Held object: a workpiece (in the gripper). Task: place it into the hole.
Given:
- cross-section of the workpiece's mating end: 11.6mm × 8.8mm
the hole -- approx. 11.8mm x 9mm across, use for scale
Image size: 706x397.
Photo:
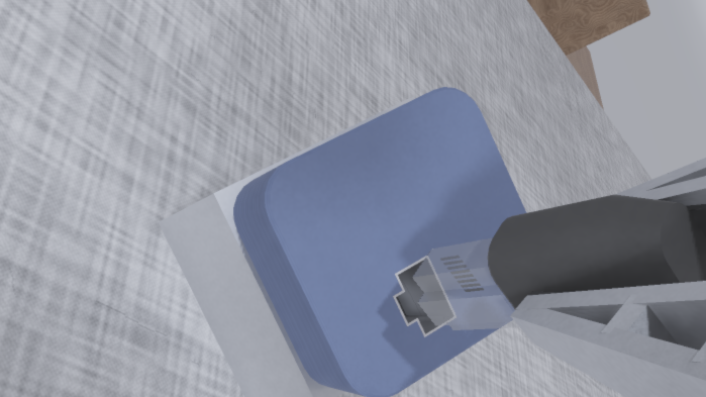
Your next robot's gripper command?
Swing the workpiece's tail end 3.5° toward the bottom of the picture and 12.9° toward the viewer, pivoting on its tip. Turn it 17.8° clockwise, as seen from its tail end. Move the workpiece 0.9 mm toward the bottom of the picture and 5.7 mm away from the viewer. Then slide it straight in.
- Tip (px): (441, 289)
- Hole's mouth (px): (426, 295)
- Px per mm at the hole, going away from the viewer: 4.9
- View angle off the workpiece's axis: 49.1°
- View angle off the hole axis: 34.9°
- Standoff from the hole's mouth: 12.1 mm
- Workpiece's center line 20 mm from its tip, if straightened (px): (538, 286)
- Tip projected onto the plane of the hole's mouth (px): (397, 291)
